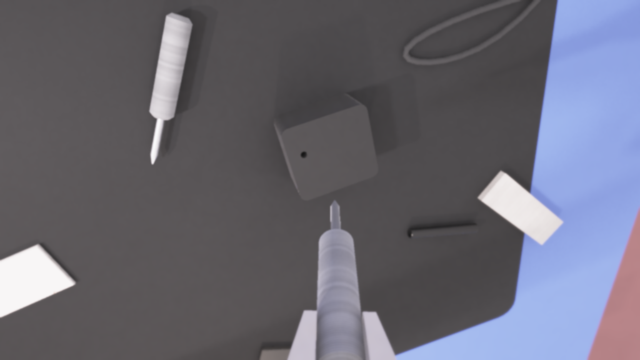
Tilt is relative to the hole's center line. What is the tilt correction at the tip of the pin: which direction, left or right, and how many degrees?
Left, 16°

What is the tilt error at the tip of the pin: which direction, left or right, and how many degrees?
Right, 16°
